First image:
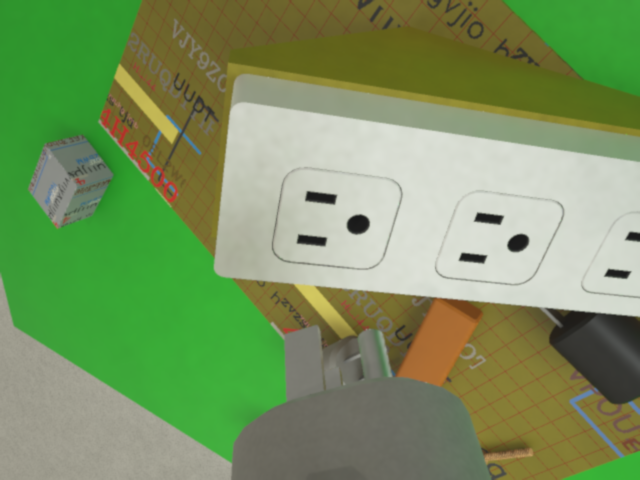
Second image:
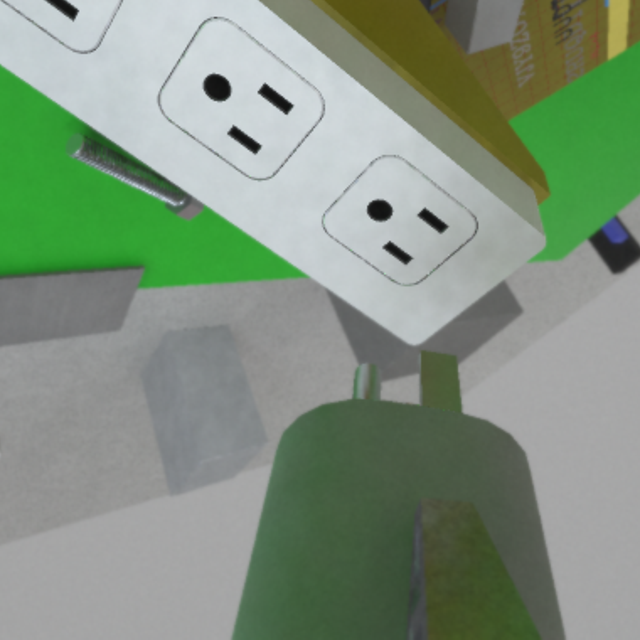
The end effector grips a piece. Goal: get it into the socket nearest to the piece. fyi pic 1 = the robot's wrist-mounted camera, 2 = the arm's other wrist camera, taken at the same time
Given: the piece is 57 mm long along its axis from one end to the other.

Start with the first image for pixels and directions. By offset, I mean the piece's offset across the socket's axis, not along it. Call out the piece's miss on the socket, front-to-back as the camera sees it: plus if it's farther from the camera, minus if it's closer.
-1.5 mm

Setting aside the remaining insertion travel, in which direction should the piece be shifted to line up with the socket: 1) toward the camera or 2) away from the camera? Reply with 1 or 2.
2

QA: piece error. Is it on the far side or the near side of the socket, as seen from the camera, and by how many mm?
Near side, 1.5 mm

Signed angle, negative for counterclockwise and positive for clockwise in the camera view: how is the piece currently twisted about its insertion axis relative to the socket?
-30.0°

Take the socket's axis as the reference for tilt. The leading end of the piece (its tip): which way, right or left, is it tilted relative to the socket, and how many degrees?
Right, 1.6°

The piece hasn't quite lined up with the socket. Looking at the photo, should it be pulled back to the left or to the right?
It should be pulled back to the right.

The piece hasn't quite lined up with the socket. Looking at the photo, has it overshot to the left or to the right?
It has overshot to the left.

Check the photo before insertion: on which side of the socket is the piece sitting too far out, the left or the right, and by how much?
The left, 4.3 mm

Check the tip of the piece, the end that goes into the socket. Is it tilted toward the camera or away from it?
Toward the camera

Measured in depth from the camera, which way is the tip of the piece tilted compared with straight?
Toward the camera
